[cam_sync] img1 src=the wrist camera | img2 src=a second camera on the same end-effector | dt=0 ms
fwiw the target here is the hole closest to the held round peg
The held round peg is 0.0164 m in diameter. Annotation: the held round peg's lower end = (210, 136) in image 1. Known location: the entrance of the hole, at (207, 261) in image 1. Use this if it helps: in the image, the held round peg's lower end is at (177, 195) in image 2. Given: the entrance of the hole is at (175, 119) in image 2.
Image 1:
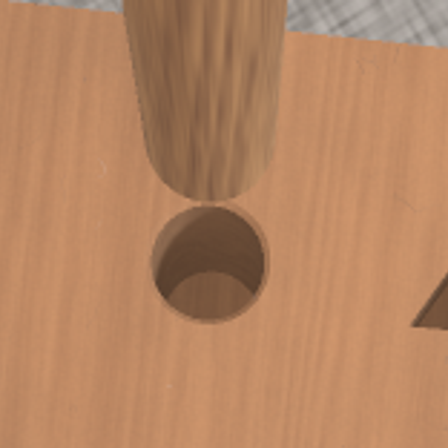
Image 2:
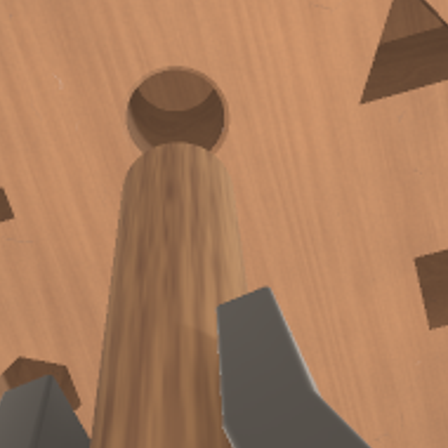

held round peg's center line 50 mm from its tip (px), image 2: (179, 376)
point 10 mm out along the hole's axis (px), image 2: (175, 136)
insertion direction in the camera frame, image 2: [-0.01, -0.43, 0.90]
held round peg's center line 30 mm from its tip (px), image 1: (205, 9)

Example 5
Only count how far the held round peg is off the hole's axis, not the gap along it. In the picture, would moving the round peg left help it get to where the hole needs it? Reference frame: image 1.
Yes

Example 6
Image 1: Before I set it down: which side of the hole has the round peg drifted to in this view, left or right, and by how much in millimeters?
Right, 1.3 millimeters
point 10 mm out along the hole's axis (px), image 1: (206, 239)
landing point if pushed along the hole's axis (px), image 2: (177, 109)
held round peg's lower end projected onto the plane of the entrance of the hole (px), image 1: (215, 250)

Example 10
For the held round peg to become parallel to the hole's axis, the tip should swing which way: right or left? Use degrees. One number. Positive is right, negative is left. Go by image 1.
0
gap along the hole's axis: 43.0 mm
